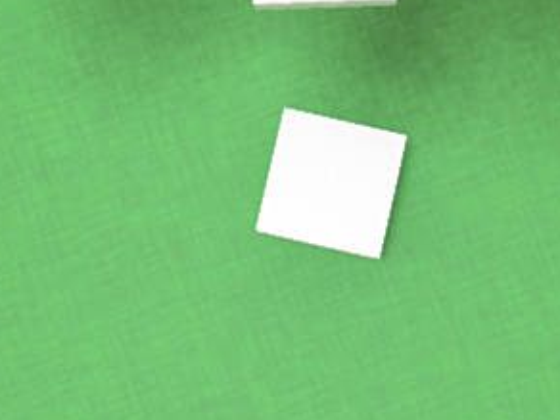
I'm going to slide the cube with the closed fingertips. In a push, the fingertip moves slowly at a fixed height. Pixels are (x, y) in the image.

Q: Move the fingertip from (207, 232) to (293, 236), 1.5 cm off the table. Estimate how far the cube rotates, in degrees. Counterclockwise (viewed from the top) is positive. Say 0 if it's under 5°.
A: 16

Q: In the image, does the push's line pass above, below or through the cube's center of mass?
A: Below it

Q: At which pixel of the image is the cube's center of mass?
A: (332, 187)
